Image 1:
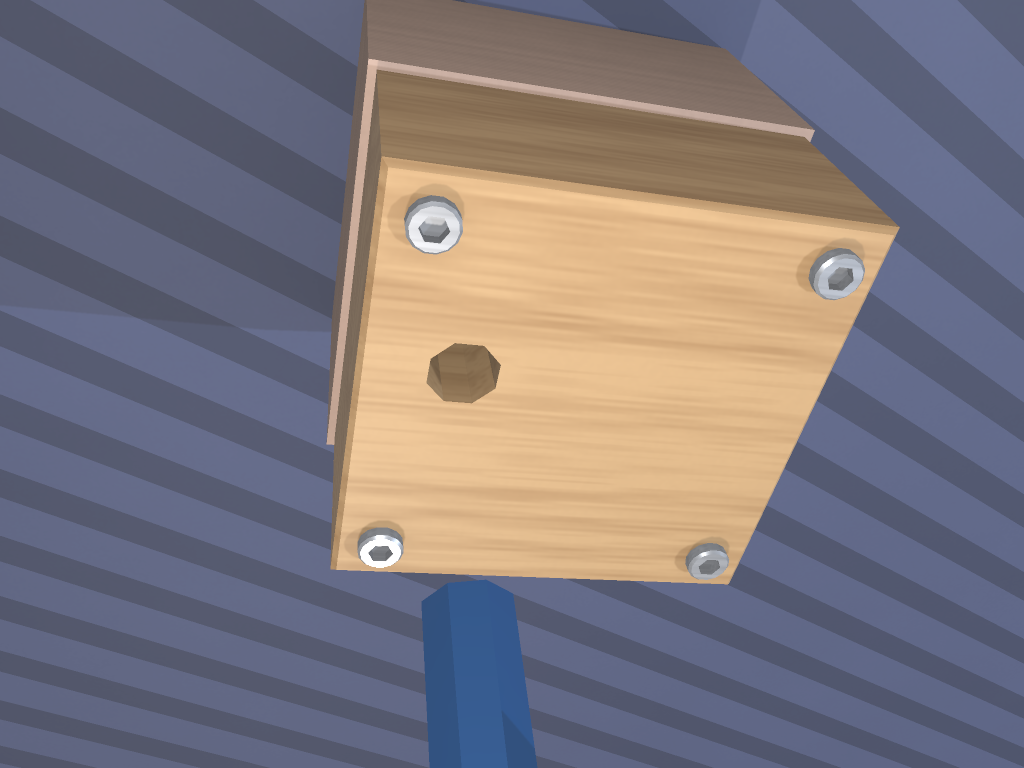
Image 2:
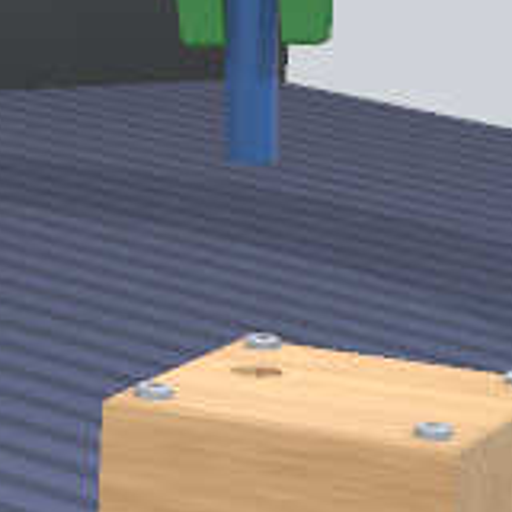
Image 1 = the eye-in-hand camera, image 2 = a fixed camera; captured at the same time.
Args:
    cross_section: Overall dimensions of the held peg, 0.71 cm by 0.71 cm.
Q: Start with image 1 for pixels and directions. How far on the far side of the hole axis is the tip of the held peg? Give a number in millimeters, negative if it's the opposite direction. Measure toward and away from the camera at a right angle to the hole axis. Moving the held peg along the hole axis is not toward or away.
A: -1
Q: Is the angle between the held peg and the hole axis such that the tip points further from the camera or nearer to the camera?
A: Nearer
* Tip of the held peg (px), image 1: (467, 608)
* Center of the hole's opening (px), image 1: (463, 373)
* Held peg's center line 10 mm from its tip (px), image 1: (479, 729)
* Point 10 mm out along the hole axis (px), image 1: (473, 433)
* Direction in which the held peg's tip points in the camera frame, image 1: [-0.11, -0.66, 0.74]
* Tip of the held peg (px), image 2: (250, 158)
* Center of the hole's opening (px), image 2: (256, 371)
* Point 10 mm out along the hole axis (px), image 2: (260, 305)
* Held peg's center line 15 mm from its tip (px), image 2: (252, 57)
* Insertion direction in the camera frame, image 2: [-0.09, 0.95, 0.28]
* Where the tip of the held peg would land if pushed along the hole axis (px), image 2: (240, 369)
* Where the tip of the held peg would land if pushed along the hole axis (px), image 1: (438, 373)
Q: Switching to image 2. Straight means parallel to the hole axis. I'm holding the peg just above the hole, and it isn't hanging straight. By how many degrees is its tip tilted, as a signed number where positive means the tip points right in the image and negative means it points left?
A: 2°
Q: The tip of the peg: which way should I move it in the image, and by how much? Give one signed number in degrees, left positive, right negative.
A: 2°
